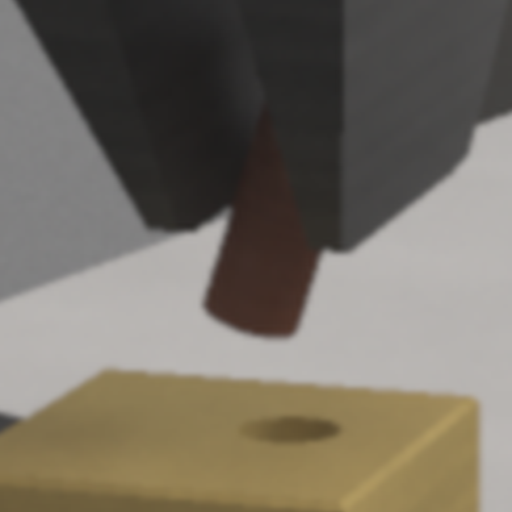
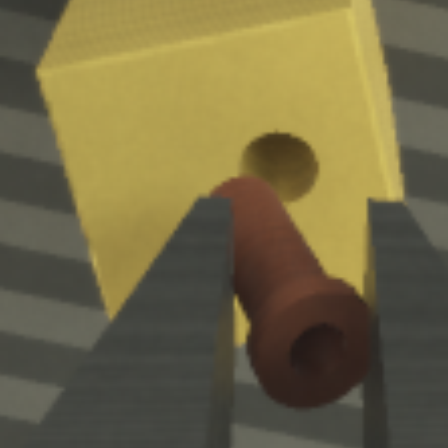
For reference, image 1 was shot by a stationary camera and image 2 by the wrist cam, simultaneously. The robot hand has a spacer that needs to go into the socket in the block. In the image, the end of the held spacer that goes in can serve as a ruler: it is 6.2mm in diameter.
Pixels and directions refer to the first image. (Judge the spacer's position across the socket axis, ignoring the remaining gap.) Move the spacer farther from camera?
No
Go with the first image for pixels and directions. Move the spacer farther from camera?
No
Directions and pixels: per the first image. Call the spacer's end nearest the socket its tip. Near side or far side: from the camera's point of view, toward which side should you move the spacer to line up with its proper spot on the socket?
Near side
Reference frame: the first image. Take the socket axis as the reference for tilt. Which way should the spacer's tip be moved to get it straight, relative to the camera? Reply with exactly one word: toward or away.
toward
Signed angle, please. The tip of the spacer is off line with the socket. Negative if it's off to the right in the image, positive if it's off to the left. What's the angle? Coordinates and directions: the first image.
16°
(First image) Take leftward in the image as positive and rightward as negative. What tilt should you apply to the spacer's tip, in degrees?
-16°
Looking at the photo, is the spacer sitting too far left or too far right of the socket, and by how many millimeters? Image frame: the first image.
Too far left, 2 mm
